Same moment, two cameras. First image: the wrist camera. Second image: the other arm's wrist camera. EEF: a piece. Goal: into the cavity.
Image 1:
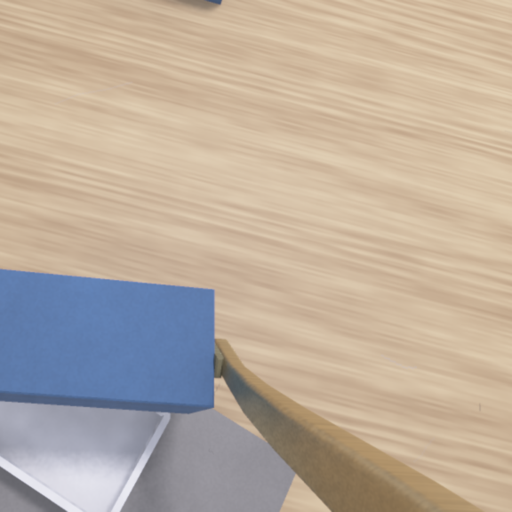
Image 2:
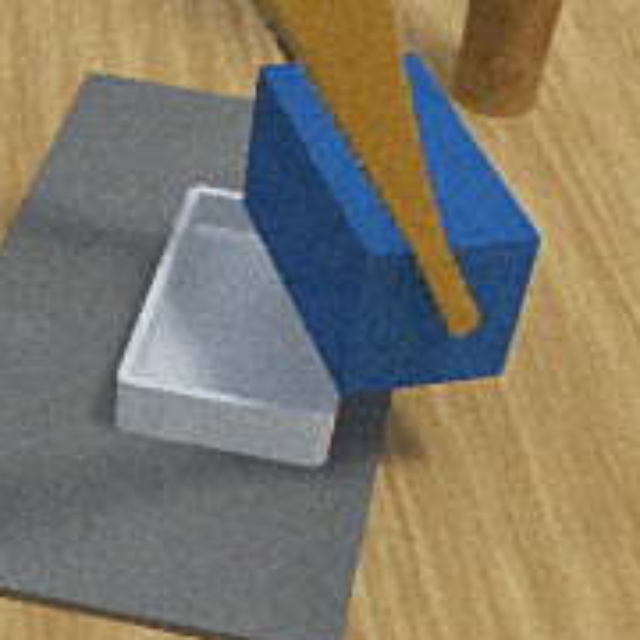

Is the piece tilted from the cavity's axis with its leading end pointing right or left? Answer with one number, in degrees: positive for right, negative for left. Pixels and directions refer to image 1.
-1.4
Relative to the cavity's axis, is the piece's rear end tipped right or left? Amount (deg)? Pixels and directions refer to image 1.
1.4 deg right
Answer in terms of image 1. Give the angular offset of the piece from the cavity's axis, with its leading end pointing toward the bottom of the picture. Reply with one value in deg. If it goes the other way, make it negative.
-0.5
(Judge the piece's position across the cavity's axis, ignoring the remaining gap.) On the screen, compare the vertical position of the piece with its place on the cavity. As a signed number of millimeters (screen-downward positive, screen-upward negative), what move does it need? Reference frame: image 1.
+13.1 mm
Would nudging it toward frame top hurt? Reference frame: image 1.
Yes
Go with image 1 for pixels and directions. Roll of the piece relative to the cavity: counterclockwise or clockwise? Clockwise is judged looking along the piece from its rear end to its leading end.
counterclockwise
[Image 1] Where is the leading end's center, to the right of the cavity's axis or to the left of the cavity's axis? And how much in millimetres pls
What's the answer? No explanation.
12.0 mm right
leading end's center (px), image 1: (95, 355)
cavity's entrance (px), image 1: (46, 410)
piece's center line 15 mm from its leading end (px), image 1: (98, 344)
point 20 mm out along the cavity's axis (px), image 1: (40, 403)
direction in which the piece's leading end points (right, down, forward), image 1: [-0.13, 0.35, 0.93]
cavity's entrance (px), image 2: (256, 294)
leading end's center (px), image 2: (365, 286)
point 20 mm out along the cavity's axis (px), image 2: (270, 186)
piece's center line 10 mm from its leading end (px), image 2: (375, 233)
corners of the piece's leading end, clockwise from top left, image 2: (241, 204), (387, 189), (501, 377), (340, 398)
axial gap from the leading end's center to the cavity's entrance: 7.6 mm
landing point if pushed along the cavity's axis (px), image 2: (357, 326)
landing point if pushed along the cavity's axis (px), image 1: (94, 360)
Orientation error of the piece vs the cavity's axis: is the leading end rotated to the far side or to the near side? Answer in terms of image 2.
far side
